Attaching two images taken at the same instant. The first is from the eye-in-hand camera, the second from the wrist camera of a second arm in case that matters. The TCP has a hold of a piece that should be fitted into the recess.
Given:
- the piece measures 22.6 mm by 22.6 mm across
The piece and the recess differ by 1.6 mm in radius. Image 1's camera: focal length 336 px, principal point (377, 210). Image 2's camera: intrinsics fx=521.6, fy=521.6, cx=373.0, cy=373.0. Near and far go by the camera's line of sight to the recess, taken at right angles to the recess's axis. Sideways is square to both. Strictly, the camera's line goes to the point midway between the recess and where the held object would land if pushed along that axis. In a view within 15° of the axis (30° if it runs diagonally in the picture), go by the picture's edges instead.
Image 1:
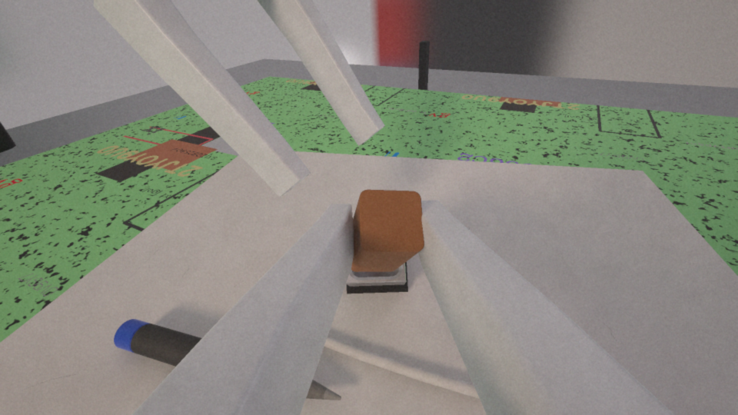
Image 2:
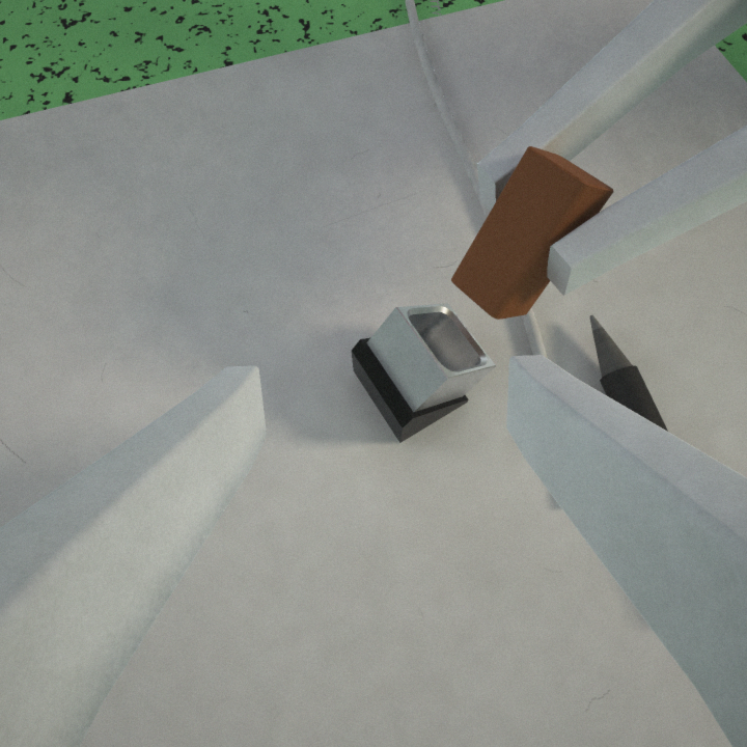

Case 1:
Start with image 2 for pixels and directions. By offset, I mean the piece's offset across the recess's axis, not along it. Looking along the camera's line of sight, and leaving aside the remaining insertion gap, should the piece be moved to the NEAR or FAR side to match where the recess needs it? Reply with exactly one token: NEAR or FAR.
NEAR
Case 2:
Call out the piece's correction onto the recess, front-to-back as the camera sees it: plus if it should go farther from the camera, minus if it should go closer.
-1.5 mm
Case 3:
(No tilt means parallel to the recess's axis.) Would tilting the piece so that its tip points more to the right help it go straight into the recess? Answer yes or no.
no
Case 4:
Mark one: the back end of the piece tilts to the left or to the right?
left
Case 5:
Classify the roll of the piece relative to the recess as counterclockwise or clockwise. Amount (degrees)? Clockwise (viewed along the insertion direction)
0°
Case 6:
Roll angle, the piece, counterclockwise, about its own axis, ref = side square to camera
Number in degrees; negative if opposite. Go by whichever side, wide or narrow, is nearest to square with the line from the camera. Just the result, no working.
-24
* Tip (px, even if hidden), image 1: (373, 248)
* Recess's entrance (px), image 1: (375, 252)
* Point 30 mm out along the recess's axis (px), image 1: (372, 240)
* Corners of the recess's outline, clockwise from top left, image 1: (351, 230), (397, 228), (400, 275), (351, 277)
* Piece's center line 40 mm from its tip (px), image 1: (388, 224)
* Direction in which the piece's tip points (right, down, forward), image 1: [-0.15, 0.32, 0.93]
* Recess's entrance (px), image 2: (448, 337)
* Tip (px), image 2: (488, 297)
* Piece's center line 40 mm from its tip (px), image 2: (559, 188)
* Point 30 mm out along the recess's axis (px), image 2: (504, 278)
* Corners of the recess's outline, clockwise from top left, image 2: (406, 312), (448, 308), (487, 360), (448, 370)
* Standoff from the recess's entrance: 21.0 mm
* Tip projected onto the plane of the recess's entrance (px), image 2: (450, 336)
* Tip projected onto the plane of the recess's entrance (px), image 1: (374, 255)
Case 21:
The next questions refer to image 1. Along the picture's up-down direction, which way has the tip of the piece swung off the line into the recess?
Downward
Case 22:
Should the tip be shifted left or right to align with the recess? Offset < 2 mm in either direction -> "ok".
ok
